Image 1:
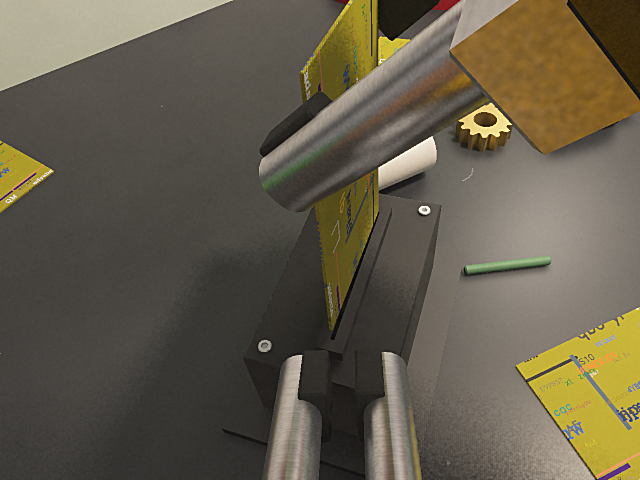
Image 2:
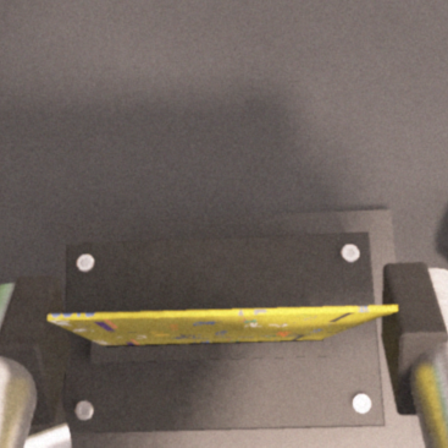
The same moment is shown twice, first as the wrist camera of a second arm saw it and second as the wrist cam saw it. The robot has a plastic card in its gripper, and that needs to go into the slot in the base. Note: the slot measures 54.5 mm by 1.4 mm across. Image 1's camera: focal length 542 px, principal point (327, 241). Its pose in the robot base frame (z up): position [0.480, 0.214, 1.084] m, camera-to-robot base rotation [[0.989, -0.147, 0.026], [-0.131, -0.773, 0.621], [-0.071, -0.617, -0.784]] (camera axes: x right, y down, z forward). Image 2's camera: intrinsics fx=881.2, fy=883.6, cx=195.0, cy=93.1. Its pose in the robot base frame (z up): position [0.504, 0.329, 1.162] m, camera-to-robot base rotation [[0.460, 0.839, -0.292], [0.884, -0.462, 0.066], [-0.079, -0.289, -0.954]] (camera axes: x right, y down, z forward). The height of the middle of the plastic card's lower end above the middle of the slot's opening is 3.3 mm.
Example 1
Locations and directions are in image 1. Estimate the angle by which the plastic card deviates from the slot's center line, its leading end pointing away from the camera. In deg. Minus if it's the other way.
-5
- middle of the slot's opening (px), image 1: (356, 270)
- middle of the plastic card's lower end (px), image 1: (356, 265)
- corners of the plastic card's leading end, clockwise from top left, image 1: (375, 213), (377, 213), (333, 327), (330, 326)
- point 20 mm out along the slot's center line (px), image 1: (355, 233)
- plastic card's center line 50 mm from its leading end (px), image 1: (350, 143)
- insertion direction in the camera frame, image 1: [0.07, 0.62, 0.78]
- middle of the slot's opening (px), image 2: (213, 341)
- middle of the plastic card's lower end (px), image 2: (212, 340)
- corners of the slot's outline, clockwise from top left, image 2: (109, 341), (319, 335), (319, 340), (109, 346)
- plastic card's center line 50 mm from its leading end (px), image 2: (217, 327)
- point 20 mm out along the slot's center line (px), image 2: (208, 339)
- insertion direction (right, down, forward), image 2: [0.08, 0.29, 0.95]
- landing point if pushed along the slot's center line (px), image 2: (213, 340)
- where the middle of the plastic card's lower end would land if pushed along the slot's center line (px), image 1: (356, 270)
